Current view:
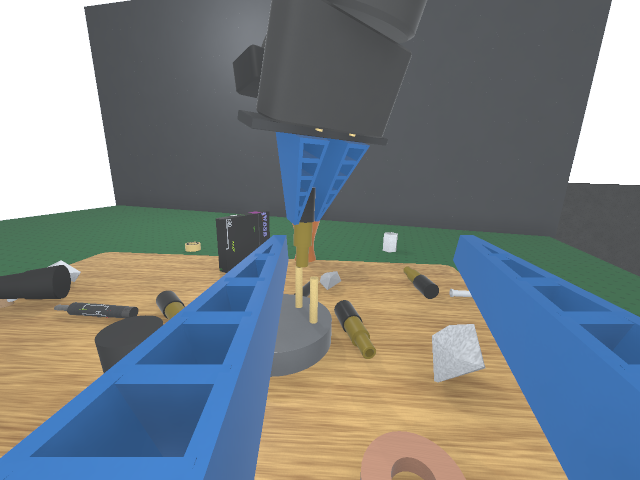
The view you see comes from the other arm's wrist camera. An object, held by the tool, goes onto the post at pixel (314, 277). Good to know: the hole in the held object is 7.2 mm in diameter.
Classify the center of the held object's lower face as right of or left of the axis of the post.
Left

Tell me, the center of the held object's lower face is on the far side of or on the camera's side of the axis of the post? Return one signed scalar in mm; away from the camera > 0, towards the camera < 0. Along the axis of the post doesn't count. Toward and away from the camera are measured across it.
26.8

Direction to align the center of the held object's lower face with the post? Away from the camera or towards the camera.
Towards

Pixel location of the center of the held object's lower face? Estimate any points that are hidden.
(302, 265)

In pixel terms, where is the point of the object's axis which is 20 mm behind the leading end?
(302, 244)

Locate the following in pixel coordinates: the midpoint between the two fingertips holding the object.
(303, 219)

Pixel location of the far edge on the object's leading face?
(302, 263)

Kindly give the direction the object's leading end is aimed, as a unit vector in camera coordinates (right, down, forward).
[-0.05, 0.97, 0.23]

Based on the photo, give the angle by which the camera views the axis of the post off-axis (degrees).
67

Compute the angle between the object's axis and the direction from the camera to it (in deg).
71

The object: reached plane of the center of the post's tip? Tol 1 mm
Yes

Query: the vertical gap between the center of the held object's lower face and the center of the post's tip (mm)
0.6

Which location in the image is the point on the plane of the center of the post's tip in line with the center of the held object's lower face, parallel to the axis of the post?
(302, 266)

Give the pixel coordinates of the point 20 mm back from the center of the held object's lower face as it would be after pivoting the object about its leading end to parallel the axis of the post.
(302, 244)
